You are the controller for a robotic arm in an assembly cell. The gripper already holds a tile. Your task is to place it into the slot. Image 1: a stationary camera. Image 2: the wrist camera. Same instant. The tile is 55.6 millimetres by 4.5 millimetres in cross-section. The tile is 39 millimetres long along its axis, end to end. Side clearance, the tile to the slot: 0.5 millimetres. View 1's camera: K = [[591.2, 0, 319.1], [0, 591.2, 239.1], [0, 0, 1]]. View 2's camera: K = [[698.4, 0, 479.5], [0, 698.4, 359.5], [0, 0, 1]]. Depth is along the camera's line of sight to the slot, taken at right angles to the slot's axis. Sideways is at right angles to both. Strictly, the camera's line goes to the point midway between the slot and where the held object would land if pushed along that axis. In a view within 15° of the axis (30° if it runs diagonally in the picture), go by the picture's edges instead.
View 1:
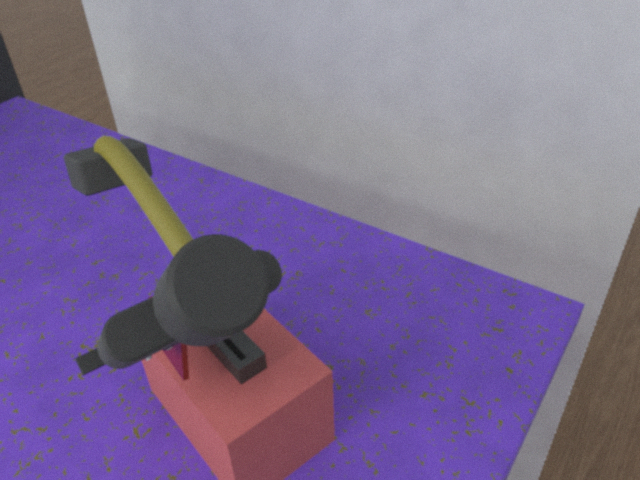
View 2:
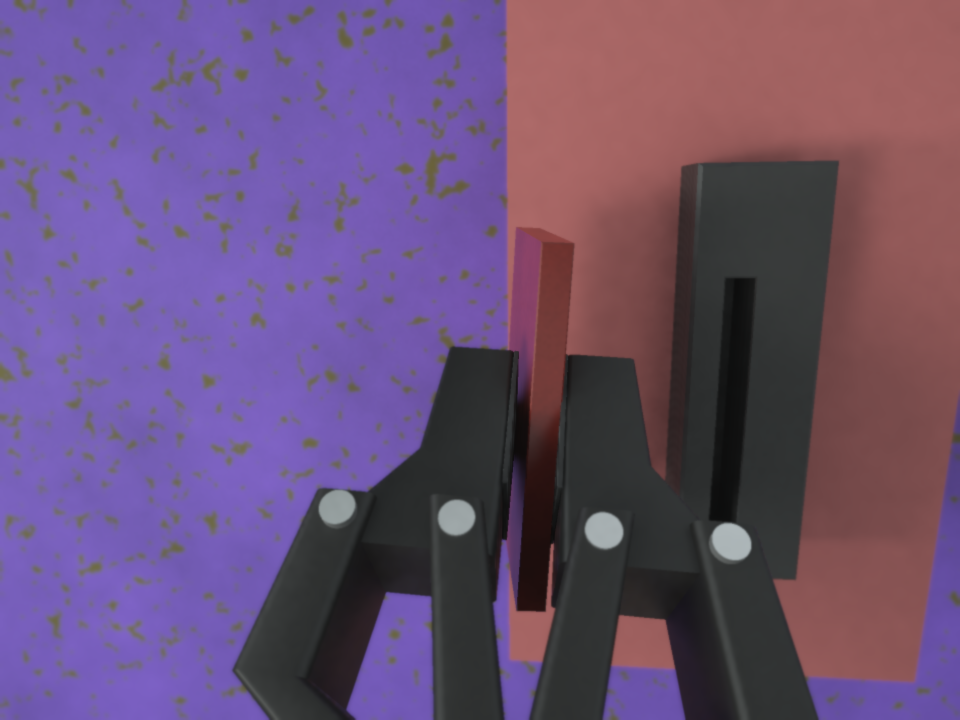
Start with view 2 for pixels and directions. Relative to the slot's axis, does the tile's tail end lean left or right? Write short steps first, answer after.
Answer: Leading end at x=518, y=371
30 mm back along its center line: x=536, y=419
If it were straight, that would be at x=509, y=419
The difference has a component of 25.2 px right
At about 6.39 px/mm, that's 25.2 / 6.39 = 3.9 mm
Its tail end leans asin(3.9 / 30) = 7° that way, so its leading end points left
=> Right
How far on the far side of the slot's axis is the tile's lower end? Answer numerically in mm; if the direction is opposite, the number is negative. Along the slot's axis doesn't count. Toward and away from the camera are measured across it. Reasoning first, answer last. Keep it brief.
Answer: View 2: leading end at x=518, y=371, slot at x=730, y=422
View 1: leading end at x=170, y=356, slot at x=223, y=337
Let g be the gap along the axis, d the offset away from view 2's camera, and s the offset to the right in view 2
s ≈ -35.4 mm
In view 2 it looks -30.3 mm out along the axis: 0.39 g + 0.87 d + 0.29 s = -30.3
In view 1 it looks -5.1 mm out along the axis: 0.69 g - 0.53 d + 0.5 s = -5.1
Solving: g = 0.4 mm, d = -23.2 mm
=> -23.2
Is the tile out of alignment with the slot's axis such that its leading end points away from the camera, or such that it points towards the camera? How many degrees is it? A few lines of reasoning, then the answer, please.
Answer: Leading end at x=518, y=371
30 mm back along its center line: x=536, y=419
If it were straight, that would be at x=509, y=419
The difference has a component of 9.1 px away from the camera
At about 6.21 px/mm, that's 9.1 / 6.21 = 1.5 mm
Its tail end leans asin(1.5 / 30) = 3° that way, so its leading end points towards the camera
=> Towards, 3 degrees
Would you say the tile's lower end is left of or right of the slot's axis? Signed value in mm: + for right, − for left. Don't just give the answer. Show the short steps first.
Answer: Leading end at x=518, y=371, slot at x=730, y=422
Gap along the axis ≈ 0.6 mm
Pushed straight in, it lands at x=519, y=370
Its miss has a component of 183.4 px left
Scale that way ≈ 5.18 px/mm
Offset = 183.4 / 5.18 = 35.4 mm
=> -35.4
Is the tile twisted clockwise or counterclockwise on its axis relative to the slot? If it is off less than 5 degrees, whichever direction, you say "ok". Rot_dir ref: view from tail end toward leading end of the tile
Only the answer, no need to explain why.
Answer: ok
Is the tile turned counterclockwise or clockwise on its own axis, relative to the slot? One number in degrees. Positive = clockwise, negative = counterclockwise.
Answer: 4
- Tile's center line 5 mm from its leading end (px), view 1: x=169, y=351
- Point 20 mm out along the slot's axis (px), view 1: x=220, y=319
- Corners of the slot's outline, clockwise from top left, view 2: x=725, y=277, x=756, y=277, x=734, y=555, x=706, y=553
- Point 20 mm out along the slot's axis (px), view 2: x=759, y=461
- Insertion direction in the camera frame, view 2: [0.10, -0.23, 0.97]
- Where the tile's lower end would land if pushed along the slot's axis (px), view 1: x=170, y=357
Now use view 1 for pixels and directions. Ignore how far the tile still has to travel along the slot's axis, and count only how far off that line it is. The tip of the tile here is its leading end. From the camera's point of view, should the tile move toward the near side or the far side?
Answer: Toward the far side.
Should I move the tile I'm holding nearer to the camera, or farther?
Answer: I should move it farther.
